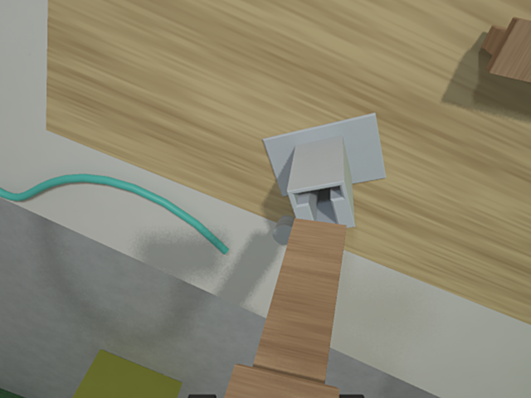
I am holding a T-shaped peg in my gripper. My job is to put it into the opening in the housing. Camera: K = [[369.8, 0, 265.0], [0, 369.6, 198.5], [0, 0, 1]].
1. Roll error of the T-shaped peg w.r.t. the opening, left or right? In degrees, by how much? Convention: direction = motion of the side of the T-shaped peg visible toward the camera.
right, 16°
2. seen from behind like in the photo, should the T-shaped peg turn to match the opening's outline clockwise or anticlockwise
anticlockwise
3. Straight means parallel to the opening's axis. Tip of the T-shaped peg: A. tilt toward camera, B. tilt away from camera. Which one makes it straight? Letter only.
B
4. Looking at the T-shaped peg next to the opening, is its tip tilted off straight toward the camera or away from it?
Its tip is tilted off toward the camera.
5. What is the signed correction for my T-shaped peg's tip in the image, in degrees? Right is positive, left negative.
-6°
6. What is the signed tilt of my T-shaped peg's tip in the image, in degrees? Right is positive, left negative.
6°
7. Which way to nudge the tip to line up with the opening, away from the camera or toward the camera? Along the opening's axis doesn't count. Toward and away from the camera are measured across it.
away
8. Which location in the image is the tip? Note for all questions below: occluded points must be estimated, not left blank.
[319, 238]
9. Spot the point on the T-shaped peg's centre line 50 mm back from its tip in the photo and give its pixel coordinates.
[299, 338]
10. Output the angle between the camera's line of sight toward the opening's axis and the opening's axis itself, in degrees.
36°
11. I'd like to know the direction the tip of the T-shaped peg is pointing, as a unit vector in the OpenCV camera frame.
[0.25, -0.66, 0.70]
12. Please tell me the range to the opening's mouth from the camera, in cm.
19.5 cm
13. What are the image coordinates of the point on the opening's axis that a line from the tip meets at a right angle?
[319, 241]
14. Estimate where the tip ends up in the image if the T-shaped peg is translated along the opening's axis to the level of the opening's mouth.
[321, 206]
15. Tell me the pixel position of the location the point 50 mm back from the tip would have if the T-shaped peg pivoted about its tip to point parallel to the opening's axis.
[315, 330]
